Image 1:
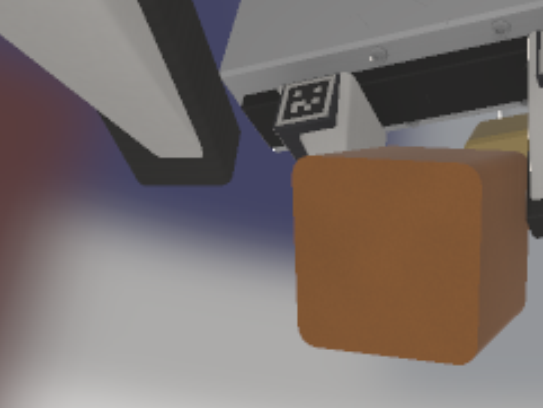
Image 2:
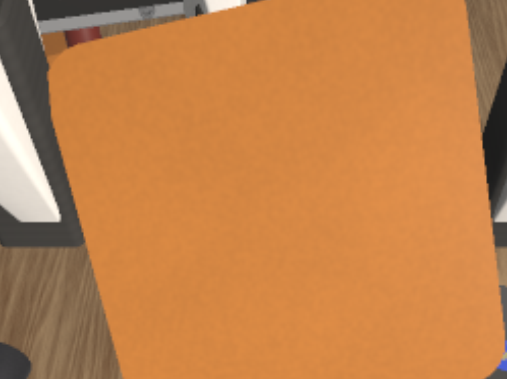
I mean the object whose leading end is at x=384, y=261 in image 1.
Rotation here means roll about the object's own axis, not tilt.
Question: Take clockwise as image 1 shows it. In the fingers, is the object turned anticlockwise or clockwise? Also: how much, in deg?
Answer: Clockwise, 12 deg

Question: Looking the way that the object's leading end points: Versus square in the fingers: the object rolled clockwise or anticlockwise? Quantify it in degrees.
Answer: Anticlockwise, 12 deg

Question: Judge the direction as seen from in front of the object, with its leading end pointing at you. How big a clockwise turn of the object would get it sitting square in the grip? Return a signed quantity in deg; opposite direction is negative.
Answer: -12
